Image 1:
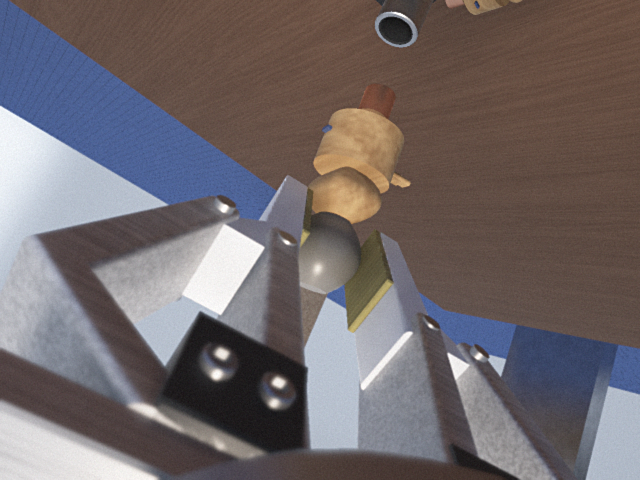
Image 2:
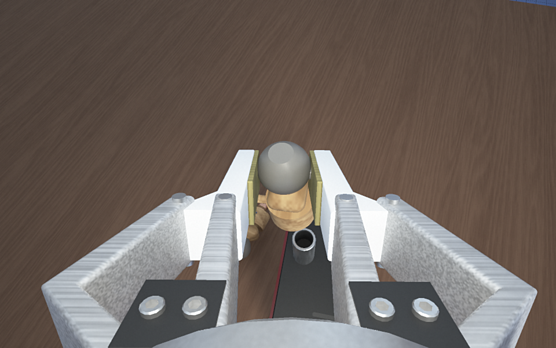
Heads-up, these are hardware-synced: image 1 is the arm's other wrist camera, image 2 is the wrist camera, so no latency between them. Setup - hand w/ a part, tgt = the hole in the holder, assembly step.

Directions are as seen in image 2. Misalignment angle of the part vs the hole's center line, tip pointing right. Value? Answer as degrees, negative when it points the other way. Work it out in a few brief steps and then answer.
Tip at (295, 220)
50 mm back along its center line: (286, 181)
If it were straight, that would be at (293, 181)
The difference has a component of 6.5 px left
At about 1.98 px/mm, that's 6.5 / 1.98 = 3.3 mm
Its tail end leans asin(3.3 / 50) = 4° that way, so its tip points right
Final answer: 4

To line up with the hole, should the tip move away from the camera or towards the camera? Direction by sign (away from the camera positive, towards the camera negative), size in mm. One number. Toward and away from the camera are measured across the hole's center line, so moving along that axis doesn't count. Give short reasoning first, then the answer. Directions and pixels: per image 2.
Image 2: tip at (295, 220), hole at (303, 238)
Image 1: tip at (380, 93), hole at (395, 31)
Let g be the gap along the axis, d the offset away from image 2's camera, and s the offset to the right in image 2
s ≈ -5.6 mm
In image 2 it looks 11.4 mm out along the axis: 0.33 g + 0.94 d + 0.04 s = 11.4
In image 1 it looks 20.5 mm out along the axis: 0.76 g + 0.64 d - 0.13 s = 20.5
Solving: g = 22.2 mm, d = 4.6 mm
Final answer: -4.6

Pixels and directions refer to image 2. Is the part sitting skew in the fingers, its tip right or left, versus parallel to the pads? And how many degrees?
Right, 7°

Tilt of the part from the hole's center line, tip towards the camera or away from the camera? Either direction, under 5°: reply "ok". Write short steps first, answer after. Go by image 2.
If it were straight, the part would be seen about 23° from end-on
It's seen about 23° from end-on
Its tail end leans 23 - 23 = 0°
Final answer: ok
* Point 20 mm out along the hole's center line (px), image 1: (375, 74)
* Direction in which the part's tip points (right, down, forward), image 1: [0.34, -0.91, 0.24]
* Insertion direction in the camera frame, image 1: [0.39, -0.88, 0.26]
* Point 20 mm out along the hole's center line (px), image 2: (304, 228)
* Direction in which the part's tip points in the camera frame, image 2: [0.13, 0.51, 0.85]
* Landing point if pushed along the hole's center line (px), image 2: (295, 232)
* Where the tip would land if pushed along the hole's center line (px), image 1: (402, 45)

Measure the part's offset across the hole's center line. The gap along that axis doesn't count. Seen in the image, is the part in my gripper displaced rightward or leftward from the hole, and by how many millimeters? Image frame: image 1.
Rightward, 4.5 mm

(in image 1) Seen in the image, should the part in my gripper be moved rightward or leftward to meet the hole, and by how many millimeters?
Leftward, 4.5 mm
